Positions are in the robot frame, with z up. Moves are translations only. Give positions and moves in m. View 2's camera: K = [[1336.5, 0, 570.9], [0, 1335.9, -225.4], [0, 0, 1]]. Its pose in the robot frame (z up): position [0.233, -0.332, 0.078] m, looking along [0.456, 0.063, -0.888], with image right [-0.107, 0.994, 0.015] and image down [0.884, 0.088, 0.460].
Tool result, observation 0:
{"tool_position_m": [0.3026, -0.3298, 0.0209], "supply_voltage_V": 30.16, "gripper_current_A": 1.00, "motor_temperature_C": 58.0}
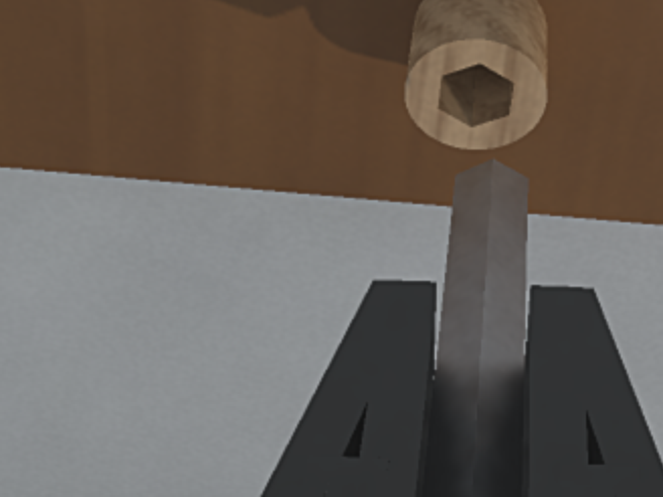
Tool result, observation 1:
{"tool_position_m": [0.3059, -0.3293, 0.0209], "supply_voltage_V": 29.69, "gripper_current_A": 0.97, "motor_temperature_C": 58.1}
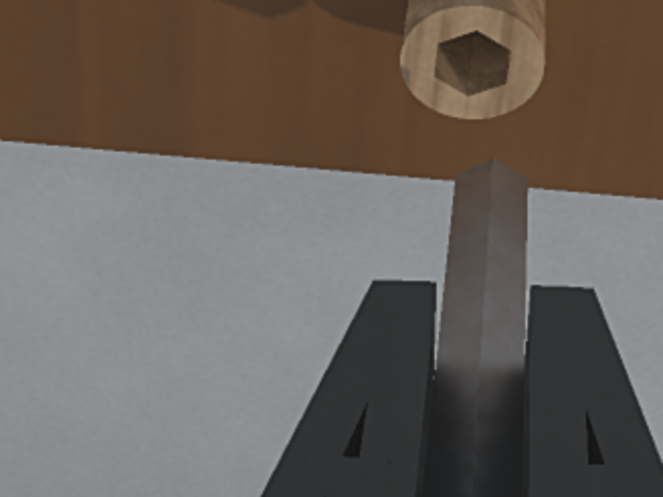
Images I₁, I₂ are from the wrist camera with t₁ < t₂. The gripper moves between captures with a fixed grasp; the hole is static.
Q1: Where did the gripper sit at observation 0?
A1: [0.3026, -0.3298, 0.0209]
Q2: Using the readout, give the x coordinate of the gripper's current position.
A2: 0.3059 m
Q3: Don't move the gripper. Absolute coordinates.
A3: [0.3059, -0.3293, 0.0209]
